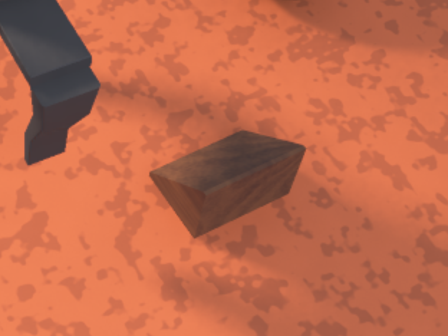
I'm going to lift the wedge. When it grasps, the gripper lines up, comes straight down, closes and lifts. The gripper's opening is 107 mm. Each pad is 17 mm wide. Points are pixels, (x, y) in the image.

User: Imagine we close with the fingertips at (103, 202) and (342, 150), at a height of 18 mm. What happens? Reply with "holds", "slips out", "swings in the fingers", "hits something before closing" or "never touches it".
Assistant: holds
